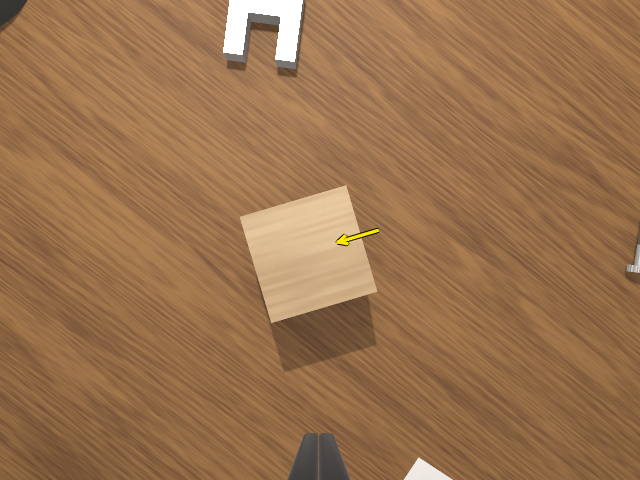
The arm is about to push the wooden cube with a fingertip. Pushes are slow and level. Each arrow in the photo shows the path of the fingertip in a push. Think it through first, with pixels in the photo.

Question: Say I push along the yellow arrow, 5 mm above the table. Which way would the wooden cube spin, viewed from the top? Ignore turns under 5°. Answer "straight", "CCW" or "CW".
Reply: Center of mass: (309, 251)
Path: (377, 230) to (338, 242)
The line of the push goes through the center of mass.
That leaves almost no lever to turn it.
Answer: straight
